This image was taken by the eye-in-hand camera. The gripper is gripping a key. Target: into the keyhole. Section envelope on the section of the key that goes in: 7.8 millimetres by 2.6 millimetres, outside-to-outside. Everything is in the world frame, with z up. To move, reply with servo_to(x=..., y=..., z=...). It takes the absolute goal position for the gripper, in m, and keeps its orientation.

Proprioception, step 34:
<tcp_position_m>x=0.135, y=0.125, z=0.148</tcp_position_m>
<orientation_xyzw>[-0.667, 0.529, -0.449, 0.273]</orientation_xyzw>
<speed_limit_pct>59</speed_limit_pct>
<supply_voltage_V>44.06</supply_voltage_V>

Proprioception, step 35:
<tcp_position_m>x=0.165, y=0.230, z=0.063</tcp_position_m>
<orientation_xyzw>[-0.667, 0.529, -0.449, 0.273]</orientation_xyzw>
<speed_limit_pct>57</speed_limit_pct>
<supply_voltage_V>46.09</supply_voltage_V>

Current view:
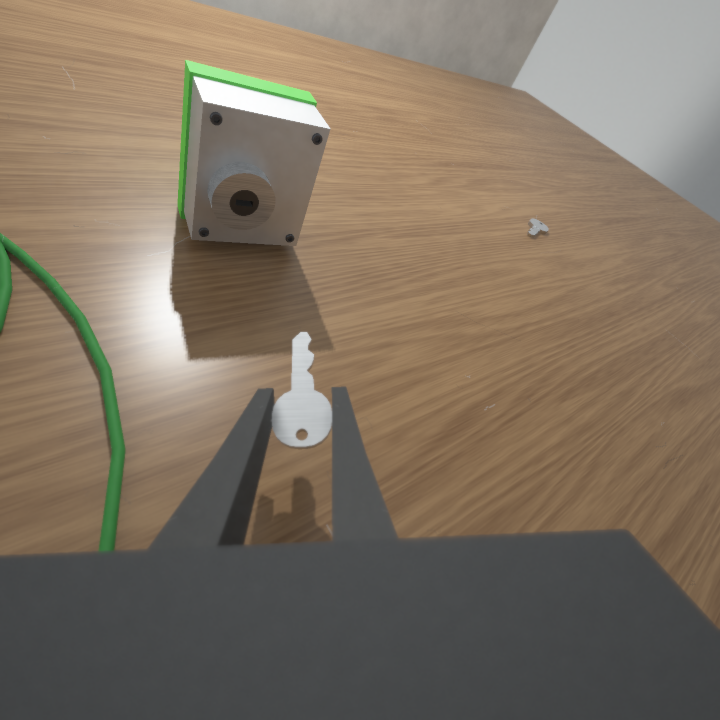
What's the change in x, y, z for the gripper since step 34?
x=0.030, y=0.105, z=-0.085

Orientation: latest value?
[-0.667, 0.529, -0.449, 0.273]
